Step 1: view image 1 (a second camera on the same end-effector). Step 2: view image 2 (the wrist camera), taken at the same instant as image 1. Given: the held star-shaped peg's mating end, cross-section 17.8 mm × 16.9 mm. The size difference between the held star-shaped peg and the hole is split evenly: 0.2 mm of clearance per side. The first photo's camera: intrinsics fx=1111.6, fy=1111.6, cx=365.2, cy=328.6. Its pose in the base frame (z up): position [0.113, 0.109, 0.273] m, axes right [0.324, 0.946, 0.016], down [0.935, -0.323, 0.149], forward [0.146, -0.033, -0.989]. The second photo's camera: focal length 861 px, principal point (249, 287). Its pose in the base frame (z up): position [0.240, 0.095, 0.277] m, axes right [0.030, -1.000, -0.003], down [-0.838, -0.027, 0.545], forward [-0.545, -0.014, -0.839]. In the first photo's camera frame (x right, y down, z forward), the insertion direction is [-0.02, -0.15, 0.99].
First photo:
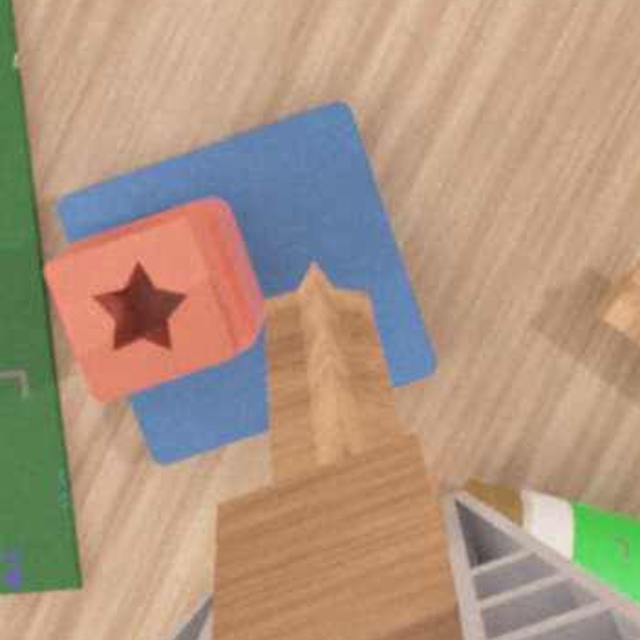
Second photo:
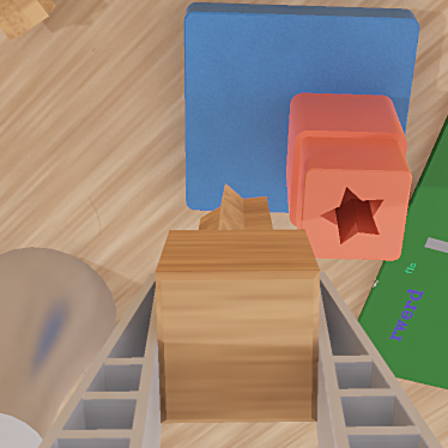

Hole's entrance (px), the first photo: (140, 311)
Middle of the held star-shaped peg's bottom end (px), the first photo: (316, 311)
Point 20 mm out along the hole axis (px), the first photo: (119, 326)
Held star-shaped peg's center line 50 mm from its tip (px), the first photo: (339, 464)
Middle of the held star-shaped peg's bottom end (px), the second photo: (237, 217)
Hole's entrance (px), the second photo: (354, 216)
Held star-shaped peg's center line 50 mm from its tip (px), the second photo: (237, 267)
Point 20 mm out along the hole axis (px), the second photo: (361, 253)
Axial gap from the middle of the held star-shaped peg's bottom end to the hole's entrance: 19 mm
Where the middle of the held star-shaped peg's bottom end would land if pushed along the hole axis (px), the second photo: (238, 185)
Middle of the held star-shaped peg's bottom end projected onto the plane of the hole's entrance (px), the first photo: (319, 298)
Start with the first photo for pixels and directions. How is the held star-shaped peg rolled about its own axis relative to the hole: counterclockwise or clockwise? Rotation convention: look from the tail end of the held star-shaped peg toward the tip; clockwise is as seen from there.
Counterclockwise
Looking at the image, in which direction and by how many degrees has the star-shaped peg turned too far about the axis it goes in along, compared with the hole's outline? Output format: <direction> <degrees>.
counterclockwise 2
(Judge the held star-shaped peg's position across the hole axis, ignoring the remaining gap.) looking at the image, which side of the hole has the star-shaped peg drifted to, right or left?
right
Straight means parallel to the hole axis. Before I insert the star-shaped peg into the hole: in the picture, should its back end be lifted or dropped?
Lifted
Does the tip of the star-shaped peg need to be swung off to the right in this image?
Yes.
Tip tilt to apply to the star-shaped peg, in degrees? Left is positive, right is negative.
-5°
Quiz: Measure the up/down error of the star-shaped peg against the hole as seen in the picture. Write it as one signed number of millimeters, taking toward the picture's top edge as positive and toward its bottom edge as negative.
+2 mm
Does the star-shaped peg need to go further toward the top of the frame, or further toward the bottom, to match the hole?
Further toward the bottom
